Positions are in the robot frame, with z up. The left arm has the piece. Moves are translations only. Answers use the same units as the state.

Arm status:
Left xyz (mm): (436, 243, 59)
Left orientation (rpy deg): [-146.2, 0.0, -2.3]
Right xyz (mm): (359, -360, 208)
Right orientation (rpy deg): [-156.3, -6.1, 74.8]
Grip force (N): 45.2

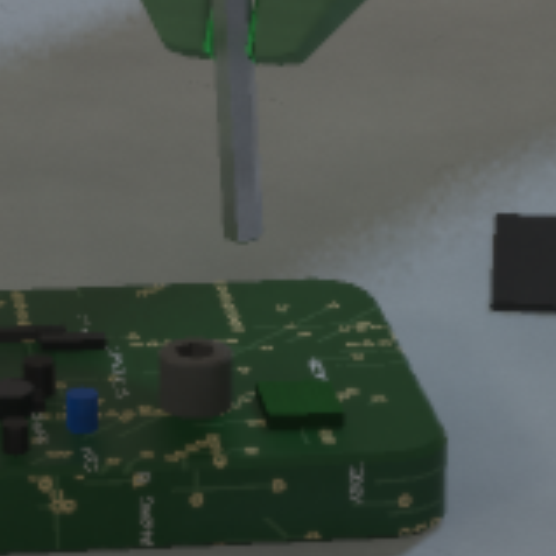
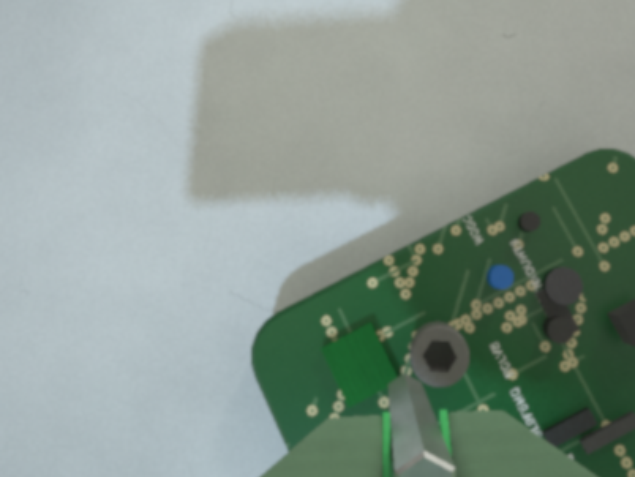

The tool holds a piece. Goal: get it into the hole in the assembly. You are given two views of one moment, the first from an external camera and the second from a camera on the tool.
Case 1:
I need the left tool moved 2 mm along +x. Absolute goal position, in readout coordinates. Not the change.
(438, 243, 59)
